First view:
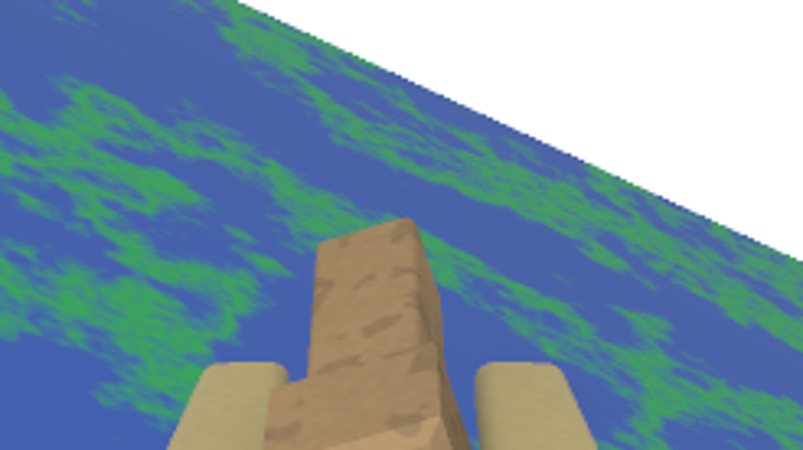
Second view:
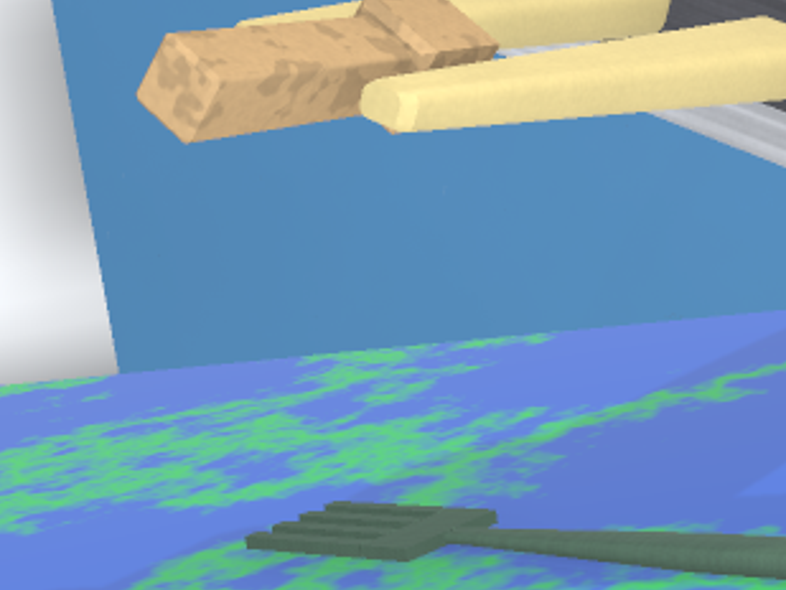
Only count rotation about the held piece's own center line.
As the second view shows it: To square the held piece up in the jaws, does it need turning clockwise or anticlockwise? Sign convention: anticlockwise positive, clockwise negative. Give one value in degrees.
17
